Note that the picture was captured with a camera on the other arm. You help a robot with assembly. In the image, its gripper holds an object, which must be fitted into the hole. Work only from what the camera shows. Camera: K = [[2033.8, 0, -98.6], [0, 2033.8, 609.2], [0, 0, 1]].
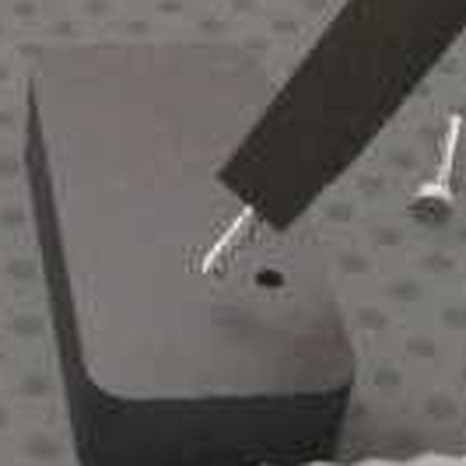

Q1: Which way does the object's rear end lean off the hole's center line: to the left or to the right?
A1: right

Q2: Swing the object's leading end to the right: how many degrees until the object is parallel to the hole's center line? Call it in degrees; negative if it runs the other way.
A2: 23.4

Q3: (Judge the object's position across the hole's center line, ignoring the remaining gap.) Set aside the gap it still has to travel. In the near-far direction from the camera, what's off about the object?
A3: It's too near the camera.

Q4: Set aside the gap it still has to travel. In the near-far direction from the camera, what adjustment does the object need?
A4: Move it farther from the camera.

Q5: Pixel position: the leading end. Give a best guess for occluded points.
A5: [212, 270]

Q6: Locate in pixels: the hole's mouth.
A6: [269, 279]

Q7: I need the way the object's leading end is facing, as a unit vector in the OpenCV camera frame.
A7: [-0.39, 0.51, 0.77]

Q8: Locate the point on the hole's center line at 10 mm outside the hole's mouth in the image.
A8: [281, 216]

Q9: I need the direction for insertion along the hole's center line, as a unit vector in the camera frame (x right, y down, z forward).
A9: [-0.01, 0.65, 0.76]

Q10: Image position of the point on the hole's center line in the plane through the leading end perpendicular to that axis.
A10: [275, 245]

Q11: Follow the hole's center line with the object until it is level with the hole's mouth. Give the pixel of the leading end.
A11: [206, 304]
